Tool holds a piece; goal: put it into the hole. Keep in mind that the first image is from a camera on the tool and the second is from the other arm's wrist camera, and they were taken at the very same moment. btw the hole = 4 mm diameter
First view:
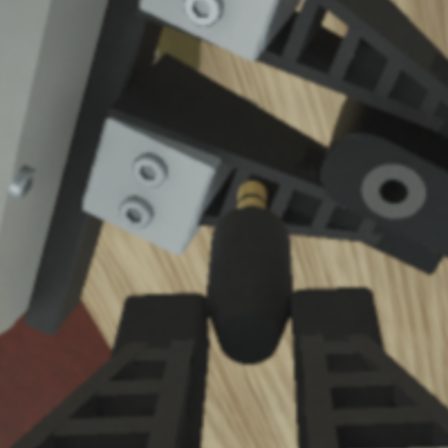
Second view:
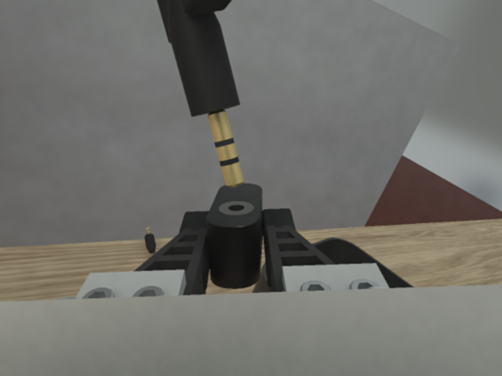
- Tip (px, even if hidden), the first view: (252, 192)
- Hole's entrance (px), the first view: (393, 191)
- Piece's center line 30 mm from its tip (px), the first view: (249, 314)
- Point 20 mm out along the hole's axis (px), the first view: (375, 280)
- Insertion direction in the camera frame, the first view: [0.19, -0.57, 0.80]
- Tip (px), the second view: (235, 185)
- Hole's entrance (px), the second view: (236, 207)
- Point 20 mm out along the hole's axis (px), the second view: (233, 126)
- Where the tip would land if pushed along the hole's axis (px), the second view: (237, 242)
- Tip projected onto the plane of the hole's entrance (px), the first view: (271, 145)
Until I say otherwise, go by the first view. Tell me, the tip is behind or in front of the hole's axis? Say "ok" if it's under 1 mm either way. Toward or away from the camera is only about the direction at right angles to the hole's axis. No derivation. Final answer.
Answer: In front
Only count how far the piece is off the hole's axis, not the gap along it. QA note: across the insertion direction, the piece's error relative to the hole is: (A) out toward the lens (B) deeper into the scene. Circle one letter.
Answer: A
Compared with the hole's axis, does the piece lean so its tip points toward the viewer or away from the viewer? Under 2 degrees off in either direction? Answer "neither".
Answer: Away
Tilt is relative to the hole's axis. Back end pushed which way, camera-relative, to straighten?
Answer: Away from the camera.
